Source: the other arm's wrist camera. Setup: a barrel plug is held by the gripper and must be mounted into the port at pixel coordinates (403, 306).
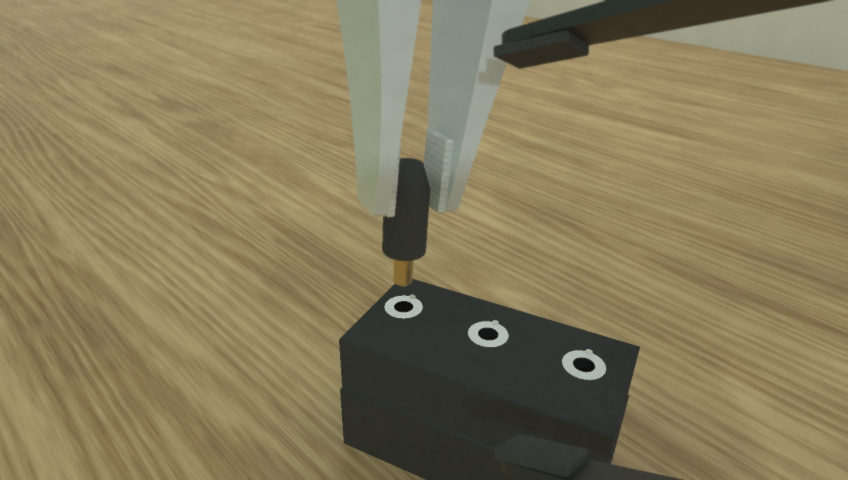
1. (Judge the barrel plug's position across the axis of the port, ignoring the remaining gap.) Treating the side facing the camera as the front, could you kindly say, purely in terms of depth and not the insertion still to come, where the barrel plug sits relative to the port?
In front of it
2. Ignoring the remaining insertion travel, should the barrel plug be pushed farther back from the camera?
Yes.
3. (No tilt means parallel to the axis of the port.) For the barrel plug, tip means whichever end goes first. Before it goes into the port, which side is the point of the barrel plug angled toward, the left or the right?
It's angled toward the left.
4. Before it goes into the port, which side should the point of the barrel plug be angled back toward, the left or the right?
It should be angled back toward the right.
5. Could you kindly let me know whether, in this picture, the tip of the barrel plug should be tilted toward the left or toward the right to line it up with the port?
The tip should be tilted toward the right.
